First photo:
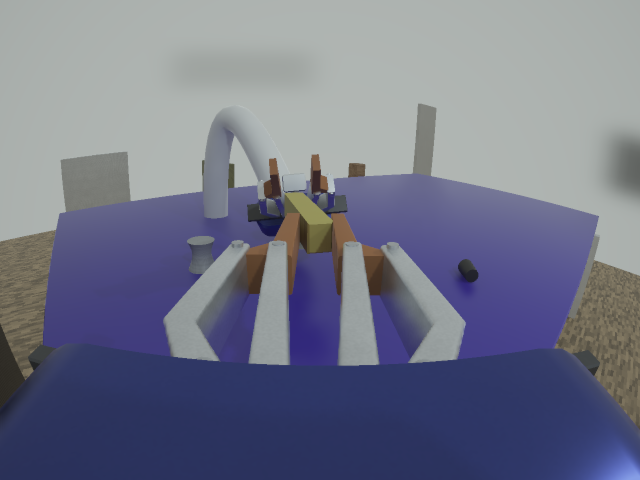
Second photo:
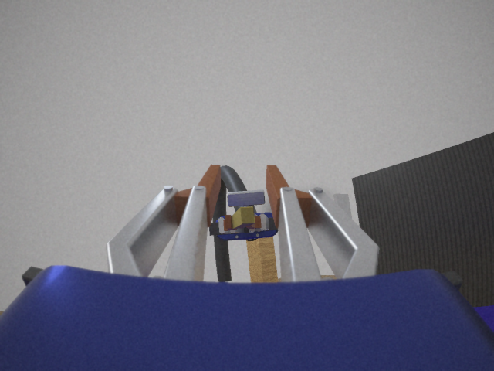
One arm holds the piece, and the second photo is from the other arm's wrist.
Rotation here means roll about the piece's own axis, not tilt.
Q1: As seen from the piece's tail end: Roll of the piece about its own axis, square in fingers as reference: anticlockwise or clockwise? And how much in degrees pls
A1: 0 deg
